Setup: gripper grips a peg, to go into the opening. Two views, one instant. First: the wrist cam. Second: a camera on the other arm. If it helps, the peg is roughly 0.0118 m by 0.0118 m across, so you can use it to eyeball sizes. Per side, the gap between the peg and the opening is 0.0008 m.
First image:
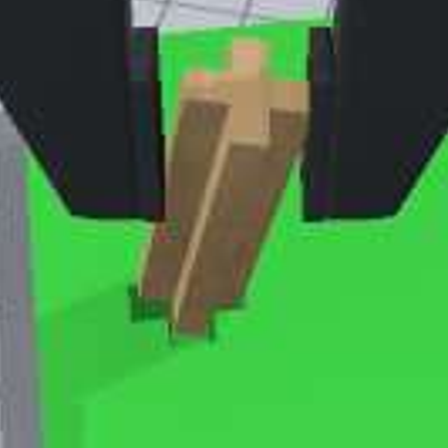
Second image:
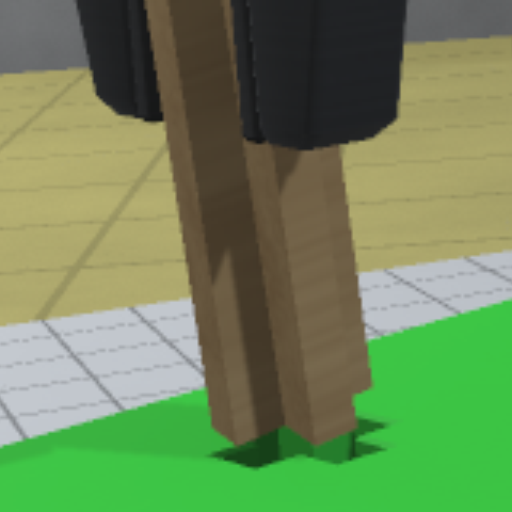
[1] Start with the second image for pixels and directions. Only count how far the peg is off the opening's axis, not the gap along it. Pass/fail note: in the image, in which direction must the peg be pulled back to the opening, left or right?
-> Right
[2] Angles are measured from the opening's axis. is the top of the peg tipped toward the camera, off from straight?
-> yes
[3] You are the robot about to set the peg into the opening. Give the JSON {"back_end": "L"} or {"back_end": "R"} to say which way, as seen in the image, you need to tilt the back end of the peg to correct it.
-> {"back_end": "R"}
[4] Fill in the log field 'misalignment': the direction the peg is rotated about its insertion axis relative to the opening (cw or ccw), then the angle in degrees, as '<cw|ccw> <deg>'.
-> cw 9
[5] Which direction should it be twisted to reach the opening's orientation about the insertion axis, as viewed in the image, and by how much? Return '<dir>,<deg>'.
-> counterclockwise,9
